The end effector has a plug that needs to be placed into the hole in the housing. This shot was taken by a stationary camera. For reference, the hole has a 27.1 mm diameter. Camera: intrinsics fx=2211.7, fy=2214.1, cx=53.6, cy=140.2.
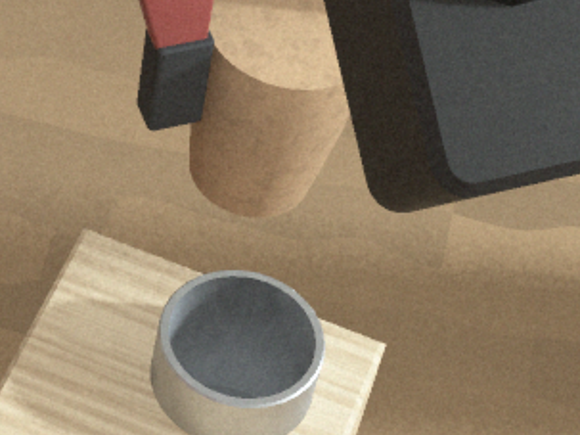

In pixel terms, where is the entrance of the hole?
[242, 336]
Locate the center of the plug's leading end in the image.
[249, 169]
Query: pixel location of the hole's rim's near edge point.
[228, 395]
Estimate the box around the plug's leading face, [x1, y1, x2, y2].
[189, 123, 309, 217]
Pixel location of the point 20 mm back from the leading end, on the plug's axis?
[271, 92]
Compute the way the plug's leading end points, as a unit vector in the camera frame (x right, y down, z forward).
[-0.12, 0.65, 0.75]
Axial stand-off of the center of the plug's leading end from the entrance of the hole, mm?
35.9 mm
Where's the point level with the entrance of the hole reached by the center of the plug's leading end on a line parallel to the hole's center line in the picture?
[221, 292]
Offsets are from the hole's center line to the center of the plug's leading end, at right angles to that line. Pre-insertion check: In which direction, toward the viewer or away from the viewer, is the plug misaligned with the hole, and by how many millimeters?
Away from the viewer, 8.6 mm
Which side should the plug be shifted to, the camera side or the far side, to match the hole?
The camera side, 8.6 mm.
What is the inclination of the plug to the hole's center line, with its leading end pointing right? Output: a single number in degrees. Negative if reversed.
-2
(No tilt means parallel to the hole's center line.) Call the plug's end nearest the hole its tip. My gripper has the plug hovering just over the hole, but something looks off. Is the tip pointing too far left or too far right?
Too far left.
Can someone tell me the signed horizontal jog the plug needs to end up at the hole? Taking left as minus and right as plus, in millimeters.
+5.4 mm
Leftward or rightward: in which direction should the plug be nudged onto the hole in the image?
Rightward
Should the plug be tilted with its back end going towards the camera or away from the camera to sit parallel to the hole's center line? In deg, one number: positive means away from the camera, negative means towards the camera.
-1
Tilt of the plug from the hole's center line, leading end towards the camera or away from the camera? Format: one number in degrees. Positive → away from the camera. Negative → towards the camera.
-1
